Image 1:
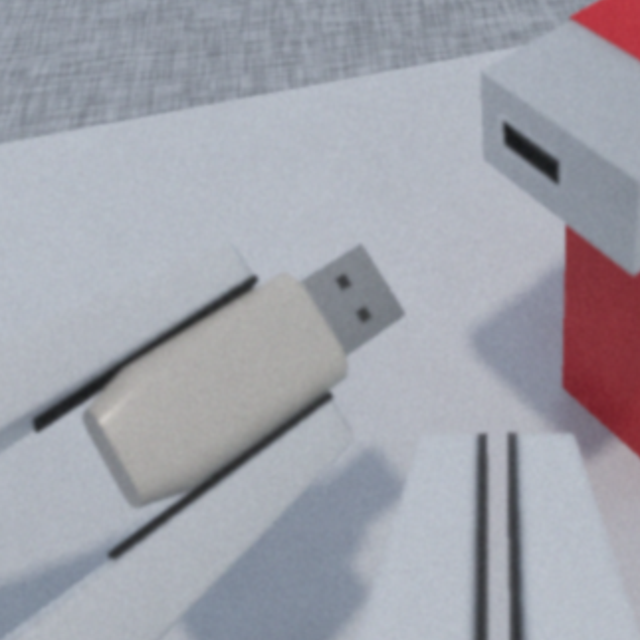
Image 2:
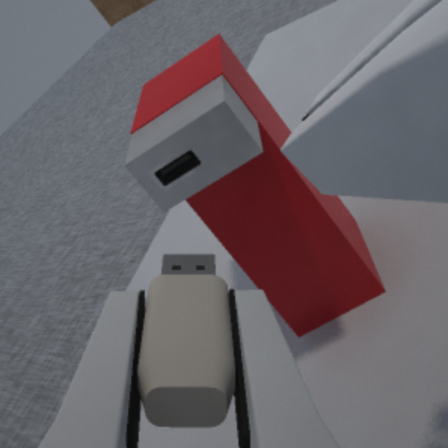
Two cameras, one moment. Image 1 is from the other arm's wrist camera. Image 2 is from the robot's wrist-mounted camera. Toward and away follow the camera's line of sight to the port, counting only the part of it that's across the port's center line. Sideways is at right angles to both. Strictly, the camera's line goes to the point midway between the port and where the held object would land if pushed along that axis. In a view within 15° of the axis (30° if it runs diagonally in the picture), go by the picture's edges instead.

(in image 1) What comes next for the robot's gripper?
Tilt the held USB stick's rear end 6.2 degrees farther from the camera, pivoting on its leading end. Twist it 35.5 degrees counterclockwise, as seen from its rear end. Move the held USB stick 4 mm up in the image and 9 mm closer to the camera. Then push it straight in.
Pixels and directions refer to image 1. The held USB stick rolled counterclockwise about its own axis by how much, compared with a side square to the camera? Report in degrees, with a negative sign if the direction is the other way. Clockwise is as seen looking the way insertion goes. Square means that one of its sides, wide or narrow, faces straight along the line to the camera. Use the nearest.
1.8
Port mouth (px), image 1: [530, 152]
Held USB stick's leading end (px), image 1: [378, 282]
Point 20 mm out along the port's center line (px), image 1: [427, 217]
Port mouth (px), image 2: [177, 168]
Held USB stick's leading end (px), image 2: [188, 262]
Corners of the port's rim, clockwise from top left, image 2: [153, 173], [191, 149], [202, 163], [164, 186]
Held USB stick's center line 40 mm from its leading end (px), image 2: [186, 395]
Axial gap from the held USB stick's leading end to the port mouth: 28 mm
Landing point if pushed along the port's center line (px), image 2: [191, 197]
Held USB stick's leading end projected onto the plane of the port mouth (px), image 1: [520, 190]
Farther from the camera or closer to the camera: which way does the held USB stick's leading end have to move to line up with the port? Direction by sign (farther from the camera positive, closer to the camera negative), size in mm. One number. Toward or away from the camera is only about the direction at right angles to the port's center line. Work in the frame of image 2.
-9
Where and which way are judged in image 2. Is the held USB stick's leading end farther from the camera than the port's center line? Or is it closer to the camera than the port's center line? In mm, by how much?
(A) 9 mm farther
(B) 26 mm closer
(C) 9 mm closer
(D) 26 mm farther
A
